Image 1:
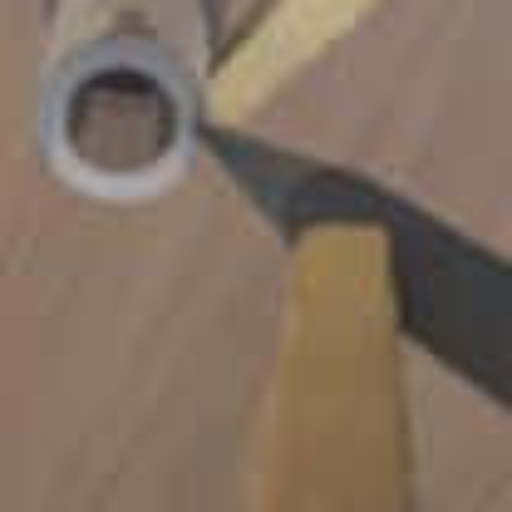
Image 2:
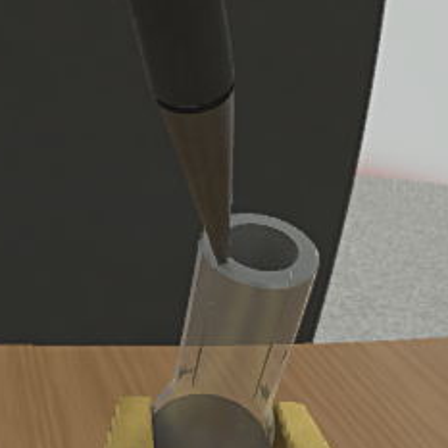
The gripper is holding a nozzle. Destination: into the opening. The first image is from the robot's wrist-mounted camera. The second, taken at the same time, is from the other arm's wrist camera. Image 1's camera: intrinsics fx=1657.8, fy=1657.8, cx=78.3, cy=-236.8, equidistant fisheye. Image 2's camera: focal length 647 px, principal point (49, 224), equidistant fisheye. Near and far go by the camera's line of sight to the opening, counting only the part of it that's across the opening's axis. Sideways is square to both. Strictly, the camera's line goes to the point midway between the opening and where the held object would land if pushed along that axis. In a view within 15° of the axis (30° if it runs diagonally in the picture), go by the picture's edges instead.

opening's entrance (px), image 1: (120, 122)
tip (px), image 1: (197, 126)
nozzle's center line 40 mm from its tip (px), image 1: (436, 286)
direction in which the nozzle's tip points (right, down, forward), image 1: [-0.31, -0.06, 0.95]
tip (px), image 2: (222, 259)
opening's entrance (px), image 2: (260, 246)
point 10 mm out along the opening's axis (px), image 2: (276, 174)
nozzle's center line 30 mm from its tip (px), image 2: (184, 39)
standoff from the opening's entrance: 0.4 mm
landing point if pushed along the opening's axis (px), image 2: (221, 262)
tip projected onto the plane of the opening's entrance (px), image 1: (197, 124)
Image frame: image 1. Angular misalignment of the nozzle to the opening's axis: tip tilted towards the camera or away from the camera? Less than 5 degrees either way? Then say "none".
none
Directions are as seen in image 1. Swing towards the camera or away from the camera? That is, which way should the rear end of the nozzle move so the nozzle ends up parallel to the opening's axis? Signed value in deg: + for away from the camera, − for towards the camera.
+3
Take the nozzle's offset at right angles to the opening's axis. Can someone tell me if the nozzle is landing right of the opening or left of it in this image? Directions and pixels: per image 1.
It's landing right of it.
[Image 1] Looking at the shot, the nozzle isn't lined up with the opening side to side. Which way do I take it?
Left
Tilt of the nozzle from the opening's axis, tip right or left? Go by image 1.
left
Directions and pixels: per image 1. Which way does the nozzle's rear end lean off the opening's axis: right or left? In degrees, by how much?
right, 21 degrees
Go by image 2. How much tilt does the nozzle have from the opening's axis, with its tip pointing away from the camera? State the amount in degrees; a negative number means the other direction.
+18
